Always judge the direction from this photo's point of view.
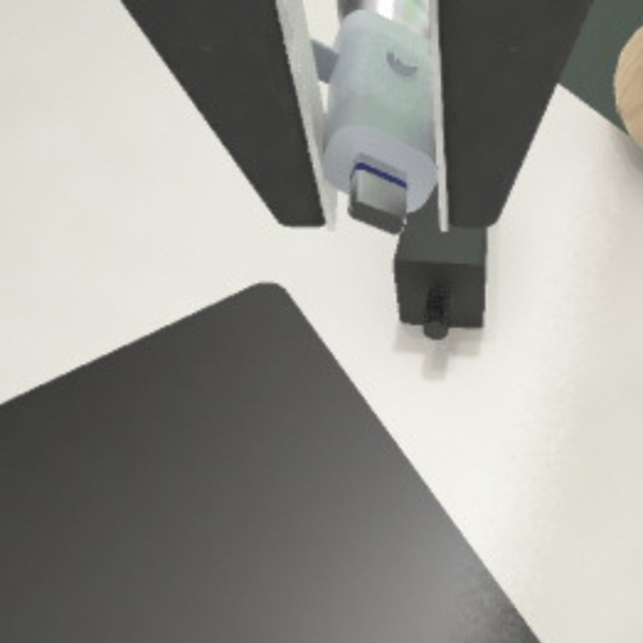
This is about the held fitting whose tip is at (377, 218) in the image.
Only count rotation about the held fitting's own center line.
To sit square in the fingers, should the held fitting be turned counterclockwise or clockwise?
Counterclockwise
